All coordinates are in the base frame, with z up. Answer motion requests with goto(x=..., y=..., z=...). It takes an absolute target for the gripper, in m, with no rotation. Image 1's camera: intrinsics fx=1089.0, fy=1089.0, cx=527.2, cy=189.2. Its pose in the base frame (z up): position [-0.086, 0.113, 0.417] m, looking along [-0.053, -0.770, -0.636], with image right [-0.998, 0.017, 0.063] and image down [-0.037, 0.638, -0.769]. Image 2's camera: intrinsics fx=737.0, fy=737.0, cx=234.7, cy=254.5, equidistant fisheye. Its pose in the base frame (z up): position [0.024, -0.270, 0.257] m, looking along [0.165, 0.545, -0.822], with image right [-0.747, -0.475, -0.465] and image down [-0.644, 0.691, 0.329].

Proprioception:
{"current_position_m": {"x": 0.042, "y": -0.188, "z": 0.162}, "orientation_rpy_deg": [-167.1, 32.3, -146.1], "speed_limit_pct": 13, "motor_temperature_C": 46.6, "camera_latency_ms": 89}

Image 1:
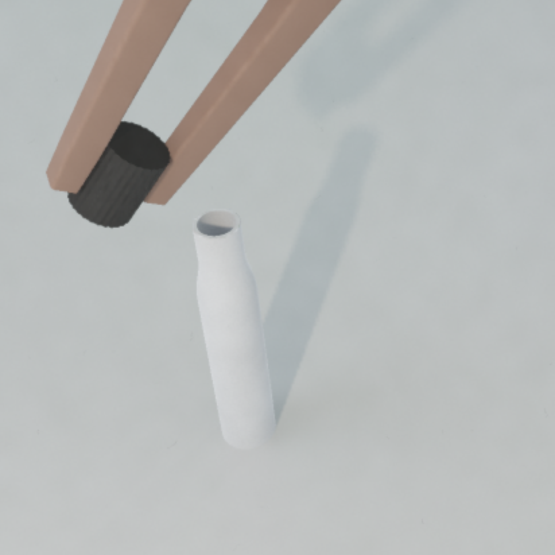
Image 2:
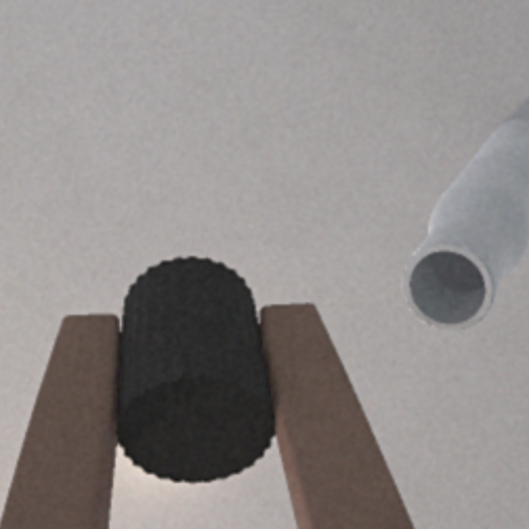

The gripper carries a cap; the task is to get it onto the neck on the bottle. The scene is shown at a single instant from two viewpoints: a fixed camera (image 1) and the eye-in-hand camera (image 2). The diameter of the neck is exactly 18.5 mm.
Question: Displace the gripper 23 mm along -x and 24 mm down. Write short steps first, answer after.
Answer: Now at {"x": 0.042, "y": -0.188, "z": 0.162}
Move by {"x": -0.023, "y": 0.000, "z": -0.024}
x: 0.042 - 0.023 = 0.019
y: -0.188 + 0.000 = -0.188
z: 0.162 - 0.024 = 0.138
Answer: goto(x=0.019, y=-0.188, z=0.138)

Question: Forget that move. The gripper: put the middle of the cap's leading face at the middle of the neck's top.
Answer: goto(x=0.009, y=-0.211, z=0.134)
